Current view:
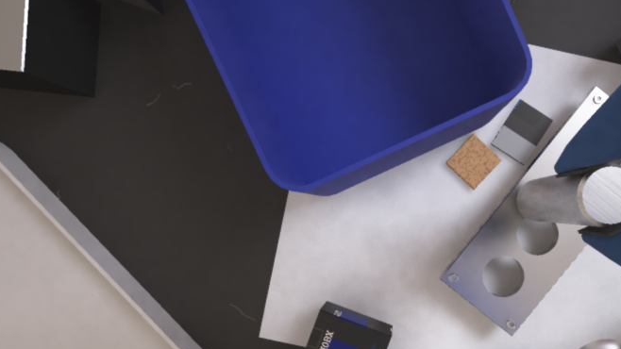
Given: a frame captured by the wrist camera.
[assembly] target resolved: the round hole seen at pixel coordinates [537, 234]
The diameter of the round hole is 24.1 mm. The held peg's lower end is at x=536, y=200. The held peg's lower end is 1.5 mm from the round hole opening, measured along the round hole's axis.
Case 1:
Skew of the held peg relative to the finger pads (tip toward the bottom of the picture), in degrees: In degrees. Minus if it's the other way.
0

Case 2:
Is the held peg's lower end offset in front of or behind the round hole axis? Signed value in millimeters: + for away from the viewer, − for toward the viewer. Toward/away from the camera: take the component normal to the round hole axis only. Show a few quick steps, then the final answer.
Tip at x=536, y=200, round hole at x=537, y=234
Gap along the axis ≈ 1.5 mm
Pushed straight in, it lands at x=535, y=200
Its miss has a component of 4.3 px toward the viewer
Scale that way ≈ 1.75 px/mm
Offset = 4.3 / 1.75 = 2.5 mm
So: -2.5

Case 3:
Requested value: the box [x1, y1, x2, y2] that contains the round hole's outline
[516, 213, 558, 255]

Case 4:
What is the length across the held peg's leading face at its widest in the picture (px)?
37

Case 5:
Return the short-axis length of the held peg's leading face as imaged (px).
36

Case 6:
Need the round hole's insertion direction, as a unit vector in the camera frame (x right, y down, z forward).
[0.00, -0.04, 1.00]

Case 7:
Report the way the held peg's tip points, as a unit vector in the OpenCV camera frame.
[0.00, -0.04, 1.00]

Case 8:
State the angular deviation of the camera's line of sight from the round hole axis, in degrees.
20

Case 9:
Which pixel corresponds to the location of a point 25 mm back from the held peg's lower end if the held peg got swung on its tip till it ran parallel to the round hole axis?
x=554, y=199
